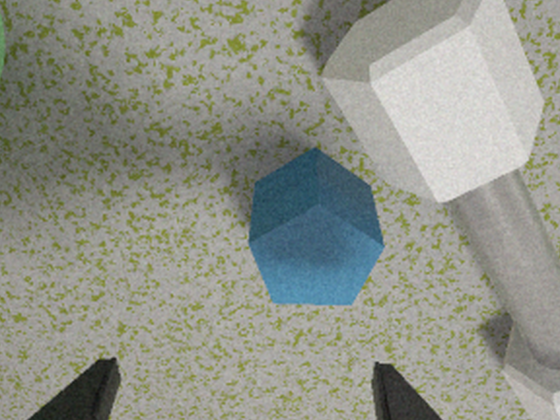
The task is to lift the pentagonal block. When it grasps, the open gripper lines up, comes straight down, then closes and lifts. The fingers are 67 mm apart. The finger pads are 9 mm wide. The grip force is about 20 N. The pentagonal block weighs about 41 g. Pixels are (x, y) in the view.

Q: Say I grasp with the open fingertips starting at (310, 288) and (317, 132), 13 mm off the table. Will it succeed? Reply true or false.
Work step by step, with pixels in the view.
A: Way in: clear.
The fingers overlap it by 25 mm from their tips.
Width at the pads: 40 mm
Once gripped, the pads press on it head-on.
Weight: about 41 g
Center of mass: (313, 228), 3 mm horizontally from the middle of where it's gripped
The pads can hold that.
Answer: true
